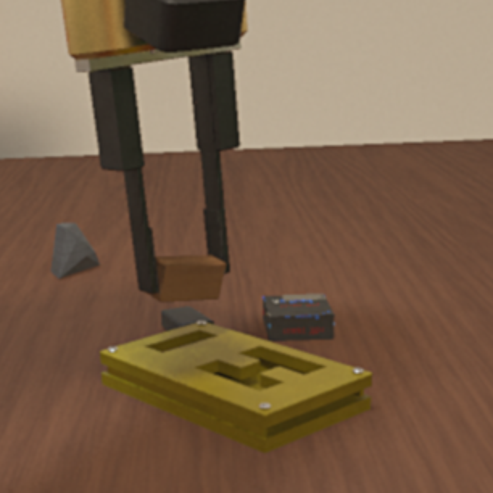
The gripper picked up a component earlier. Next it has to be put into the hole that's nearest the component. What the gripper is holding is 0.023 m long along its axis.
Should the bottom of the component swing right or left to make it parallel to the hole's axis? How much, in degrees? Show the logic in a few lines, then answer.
Bottom at (182, 296)
20 mm back along its center line: (188, 263)
If it were straight, that would be at (181, 262)
The difference has a component of 6.9 px right
At about 1.73 px/mm, that's 6.9 / 1.73 = 4.0 mm
Its back end leans asin(4.0 / 20) = 12° that way, so its bottom points left
Final answer: right, 12°

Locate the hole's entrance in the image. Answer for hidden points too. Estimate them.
(181, 340)

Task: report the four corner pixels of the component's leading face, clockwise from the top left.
(147, 294), (203, 291), (216, 299), (160, 302)

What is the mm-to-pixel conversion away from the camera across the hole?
0.5

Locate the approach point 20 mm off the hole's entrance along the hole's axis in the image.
(180, 308)

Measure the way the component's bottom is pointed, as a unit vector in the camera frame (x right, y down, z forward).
[-0.15, 0.88, 0.45]

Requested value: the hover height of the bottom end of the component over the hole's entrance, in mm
27.5 mm

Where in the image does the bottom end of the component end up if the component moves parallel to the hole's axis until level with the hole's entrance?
(183, 341)
